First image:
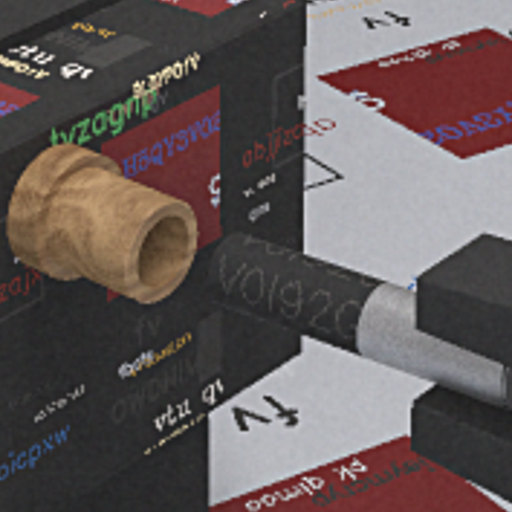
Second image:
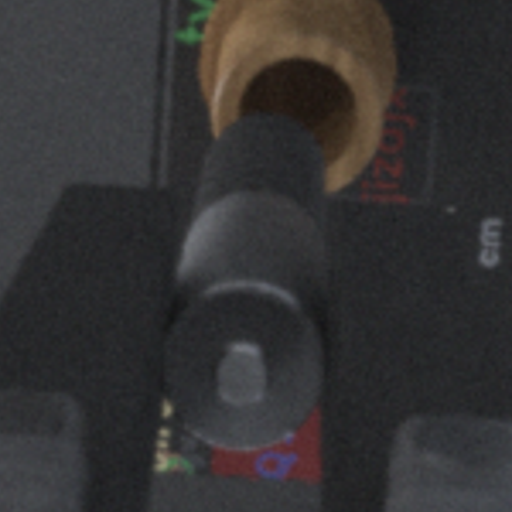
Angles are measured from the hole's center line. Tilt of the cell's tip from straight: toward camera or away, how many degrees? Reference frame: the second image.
Away, 4°
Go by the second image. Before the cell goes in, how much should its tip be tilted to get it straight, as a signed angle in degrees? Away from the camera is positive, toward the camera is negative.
-4°
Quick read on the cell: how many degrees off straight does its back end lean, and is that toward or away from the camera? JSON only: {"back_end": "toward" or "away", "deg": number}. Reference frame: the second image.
{"back_end": "toward", "deg": 4}
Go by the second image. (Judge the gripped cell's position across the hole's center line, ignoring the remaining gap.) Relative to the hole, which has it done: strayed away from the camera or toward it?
away
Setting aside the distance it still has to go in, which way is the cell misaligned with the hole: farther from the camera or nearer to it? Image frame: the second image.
Farther
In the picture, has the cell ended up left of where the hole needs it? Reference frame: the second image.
Yes
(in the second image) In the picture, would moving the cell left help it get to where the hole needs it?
No
